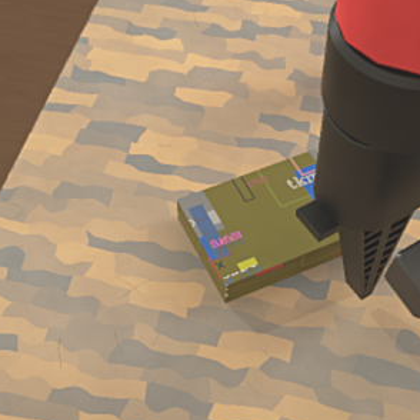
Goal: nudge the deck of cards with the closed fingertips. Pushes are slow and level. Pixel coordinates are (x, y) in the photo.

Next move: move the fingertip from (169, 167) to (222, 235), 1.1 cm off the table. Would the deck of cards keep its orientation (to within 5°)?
No.
